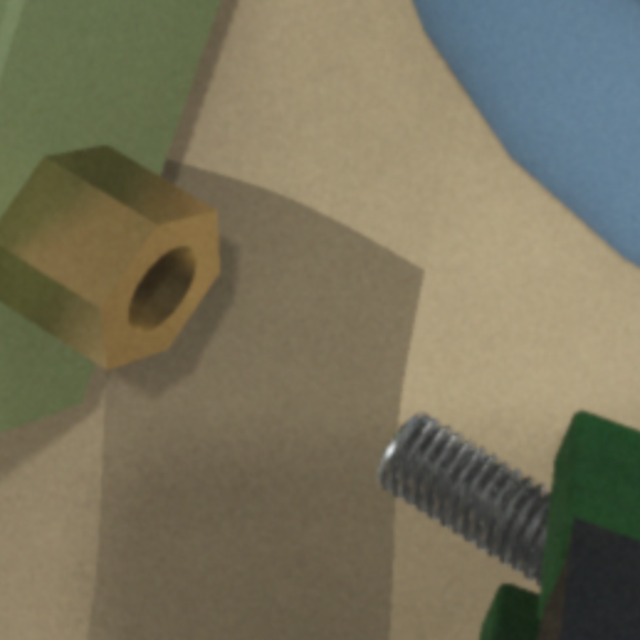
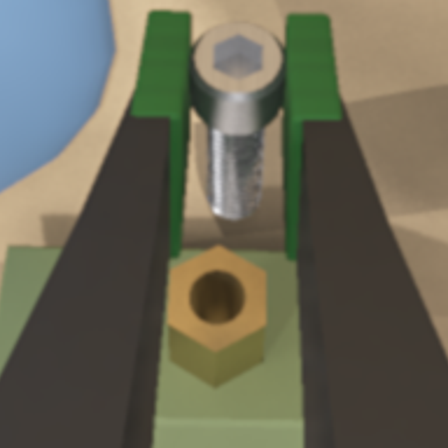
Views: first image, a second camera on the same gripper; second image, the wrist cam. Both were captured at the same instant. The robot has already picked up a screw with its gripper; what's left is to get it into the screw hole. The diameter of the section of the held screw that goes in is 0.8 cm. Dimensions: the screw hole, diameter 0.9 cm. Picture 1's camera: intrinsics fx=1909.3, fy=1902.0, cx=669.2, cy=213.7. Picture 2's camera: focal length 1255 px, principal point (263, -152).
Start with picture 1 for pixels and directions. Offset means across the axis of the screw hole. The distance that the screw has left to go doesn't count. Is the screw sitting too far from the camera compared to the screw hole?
Yes
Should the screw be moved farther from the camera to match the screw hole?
No
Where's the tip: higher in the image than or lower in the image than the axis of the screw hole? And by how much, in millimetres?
lower, 0.8 mm
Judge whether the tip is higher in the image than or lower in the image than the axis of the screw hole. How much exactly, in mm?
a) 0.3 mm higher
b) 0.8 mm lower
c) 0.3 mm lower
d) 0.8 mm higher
b
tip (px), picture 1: (401, 448)
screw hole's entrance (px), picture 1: (162, 289)
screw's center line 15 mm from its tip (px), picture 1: (539, 533)
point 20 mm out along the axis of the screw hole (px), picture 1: (336, 396)
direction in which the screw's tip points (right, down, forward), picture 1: [-0.84, -0.47, 0.27]
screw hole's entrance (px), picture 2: (217, 297)
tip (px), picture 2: (234, 195)
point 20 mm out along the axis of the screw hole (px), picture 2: (218, 233)
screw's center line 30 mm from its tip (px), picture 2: (237, 71)
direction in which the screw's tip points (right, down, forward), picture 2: [-0.03, 0.71, 0.70]
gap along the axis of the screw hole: 26.7 mm
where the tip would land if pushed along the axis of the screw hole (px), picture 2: (231, 283)
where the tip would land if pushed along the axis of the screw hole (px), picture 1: (170, 305)
